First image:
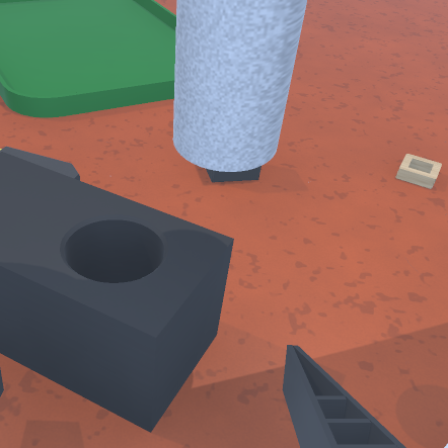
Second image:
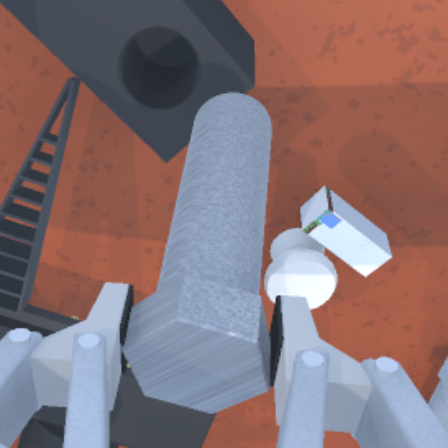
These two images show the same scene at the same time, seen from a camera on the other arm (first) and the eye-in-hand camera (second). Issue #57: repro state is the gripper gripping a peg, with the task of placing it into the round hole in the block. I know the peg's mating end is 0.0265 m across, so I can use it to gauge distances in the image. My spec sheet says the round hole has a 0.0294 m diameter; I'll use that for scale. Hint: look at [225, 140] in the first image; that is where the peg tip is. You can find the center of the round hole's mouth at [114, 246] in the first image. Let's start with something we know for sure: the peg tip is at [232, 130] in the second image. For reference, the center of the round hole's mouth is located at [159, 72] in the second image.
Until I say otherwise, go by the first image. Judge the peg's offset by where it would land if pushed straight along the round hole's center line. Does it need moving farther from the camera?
No.

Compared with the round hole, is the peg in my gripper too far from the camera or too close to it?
It's too far from the camera.

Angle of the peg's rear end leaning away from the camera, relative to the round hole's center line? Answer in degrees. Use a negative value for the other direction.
-5.1

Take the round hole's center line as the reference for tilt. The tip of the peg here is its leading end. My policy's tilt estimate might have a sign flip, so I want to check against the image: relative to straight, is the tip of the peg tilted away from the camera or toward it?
The tip is tilted away from the camera.
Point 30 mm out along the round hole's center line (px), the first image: [112, 153]
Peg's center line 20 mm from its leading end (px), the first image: [234, 62]
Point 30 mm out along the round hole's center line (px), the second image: [150, 108]
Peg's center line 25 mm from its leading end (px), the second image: [225, 173]
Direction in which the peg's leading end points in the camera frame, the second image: [0.16, -0.78, 0.61]
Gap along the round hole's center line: 33.7 mm
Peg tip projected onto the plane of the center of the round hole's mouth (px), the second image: [233, 87]
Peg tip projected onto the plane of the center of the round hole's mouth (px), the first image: [210, 244]
